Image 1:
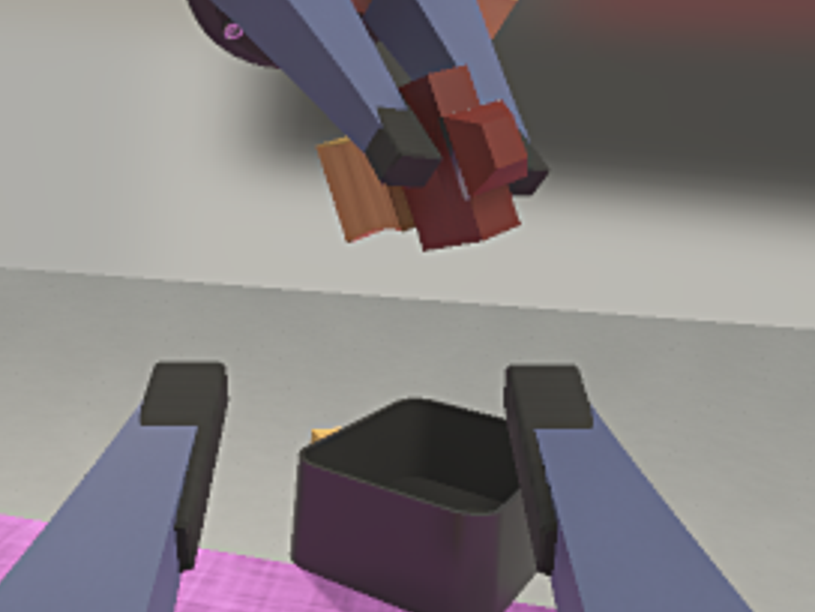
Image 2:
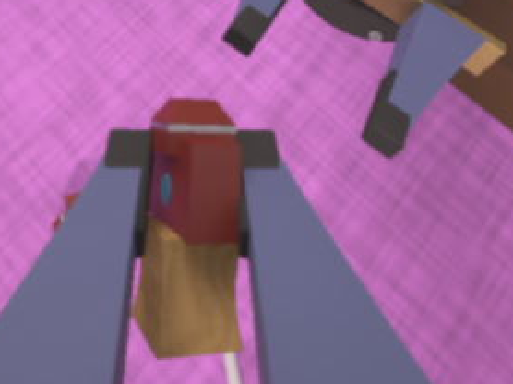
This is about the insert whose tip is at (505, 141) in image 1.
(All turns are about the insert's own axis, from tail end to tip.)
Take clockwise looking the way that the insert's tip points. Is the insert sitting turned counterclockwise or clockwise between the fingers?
clockwise
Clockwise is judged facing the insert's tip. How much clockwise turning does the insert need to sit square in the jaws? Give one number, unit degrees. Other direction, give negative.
18.9
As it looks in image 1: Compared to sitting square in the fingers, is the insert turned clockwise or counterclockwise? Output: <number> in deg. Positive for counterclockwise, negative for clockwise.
18.9
